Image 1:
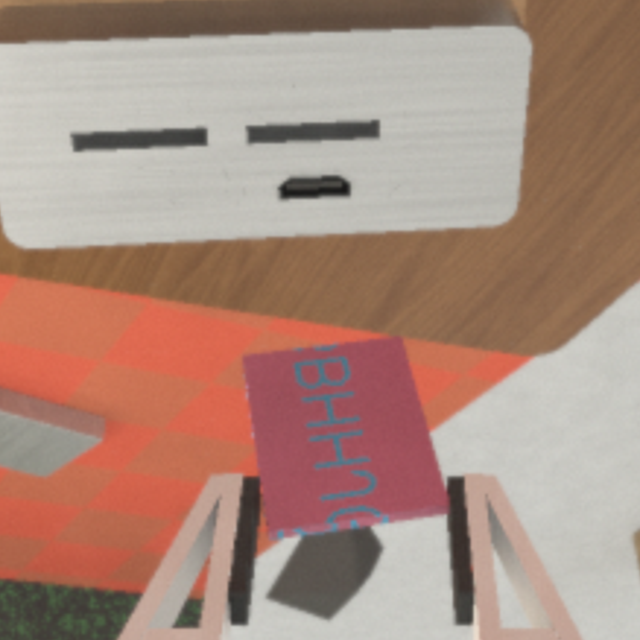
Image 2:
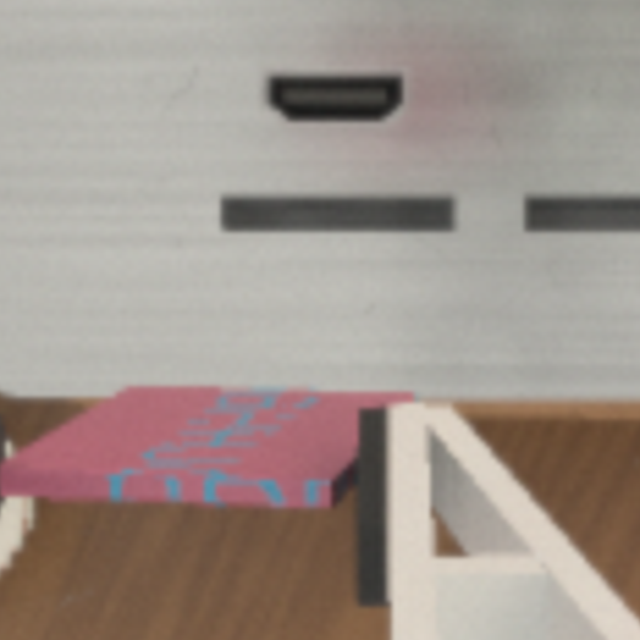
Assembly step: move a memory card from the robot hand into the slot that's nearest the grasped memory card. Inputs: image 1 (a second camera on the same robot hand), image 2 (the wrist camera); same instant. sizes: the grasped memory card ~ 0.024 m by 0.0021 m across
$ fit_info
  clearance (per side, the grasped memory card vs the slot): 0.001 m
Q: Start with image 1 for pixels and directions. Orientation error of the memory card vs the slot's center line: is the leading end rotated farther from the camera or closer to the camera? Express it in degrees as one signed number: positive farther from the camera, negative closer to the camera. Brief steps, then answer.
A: If it were straight, the memory card would be seen about 41° from end-on
It's seen about 46° from end-on
Its rear end leans 46 - 41 = 5° farther from the camera, so its leading end points closer to the camera
So: -5
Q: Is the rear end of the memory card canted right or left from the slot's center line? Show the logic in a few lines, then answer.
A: Leading end at (322, 349)
30 mm back along its center line: (357, 510)
If it were straight, that would be at (335, 499)
The difference has a component of 21.1 px right
At about 7.68 px/mm, that's 21.1 / 7.68 = 2.7 mm
Its rear end leans asin(2.7 / 30) = 5° that way, so its leading end points left
So: right
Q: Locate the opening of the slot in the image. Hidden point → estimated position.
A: (313, 132)
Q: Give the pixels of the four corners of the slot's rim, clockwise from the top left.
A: (245, 125), (379, 120), (379, 138), (247, 144)
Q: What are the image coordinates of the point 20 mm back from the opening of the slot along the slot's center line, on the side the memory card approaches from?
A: (318, 187)
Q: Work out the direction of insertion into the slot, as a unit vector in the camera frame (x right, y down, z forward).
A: [-0.09, -0.58, 0.81]
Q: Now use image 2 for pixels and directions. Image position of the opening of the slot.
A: (338, 214)
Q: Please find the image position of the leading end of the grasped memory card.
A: (272, 401)
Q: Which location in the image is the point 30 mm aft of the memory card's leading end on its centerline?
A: (169, 481)
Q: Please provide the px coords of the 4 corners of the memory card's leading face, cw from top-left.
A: (130, 384), (416, 392), (416, 418), (131, 409)
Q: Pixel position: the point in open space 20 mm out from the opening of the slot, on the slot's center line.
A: (316, 252)
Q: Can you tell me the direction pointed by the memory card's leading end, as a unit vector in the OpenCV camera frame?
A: [0.17, -0.18, 0.97]
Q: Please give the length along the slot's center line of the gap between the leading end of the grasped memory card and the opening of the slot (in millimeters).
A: 67.9 mm
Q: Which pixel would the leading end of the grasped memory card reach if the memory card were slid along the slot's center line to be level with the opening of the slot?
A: (357, 233)
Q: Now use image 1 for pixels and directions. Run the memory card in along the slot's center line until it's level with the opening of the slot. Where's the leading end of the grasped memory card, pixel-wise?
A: (302, 122)
